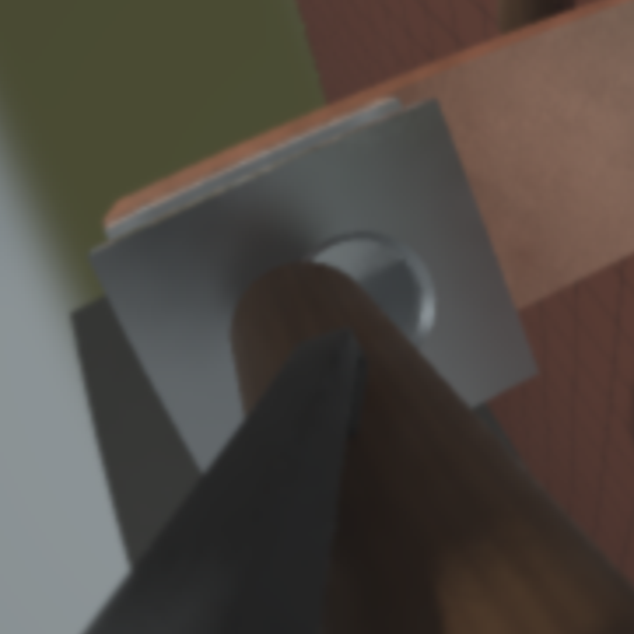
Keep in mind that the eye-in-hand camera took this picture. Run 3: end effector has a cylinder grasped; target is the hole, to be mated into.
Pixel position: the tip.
(304, 334)
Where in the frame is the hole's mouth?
(360, 308)
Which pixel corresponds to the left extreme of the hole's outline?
(293, 313)
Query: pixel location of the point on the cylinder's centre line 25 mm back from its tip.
(329, 385)
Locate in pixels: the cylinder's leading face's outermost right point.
(376, 328)
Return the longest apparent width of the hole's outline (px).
134
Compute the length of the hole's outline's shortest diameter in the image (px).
127
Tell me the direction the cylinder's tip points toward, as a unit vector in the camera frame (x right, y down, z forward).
[-0.29, -0.23, 0.93]
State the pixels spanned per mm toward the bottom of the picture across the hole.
5.0
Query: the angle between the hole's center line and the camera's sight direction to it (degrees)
19
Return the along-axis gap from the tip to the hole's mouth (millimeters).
17.0
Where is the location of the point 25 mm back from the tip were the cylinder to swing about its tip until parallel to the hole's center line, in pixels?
(328, 384)
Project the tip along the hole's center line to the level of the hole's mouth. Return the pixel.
(292, 308)
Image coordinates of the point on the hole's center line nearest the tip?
(380, 333)
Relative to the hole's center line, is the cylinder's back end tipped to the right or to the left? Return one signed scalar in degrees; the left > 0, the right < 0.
0
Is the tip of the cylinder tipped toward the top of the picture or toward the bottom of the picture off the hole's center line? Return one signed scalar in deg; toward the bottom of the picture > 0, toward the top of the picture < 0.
0
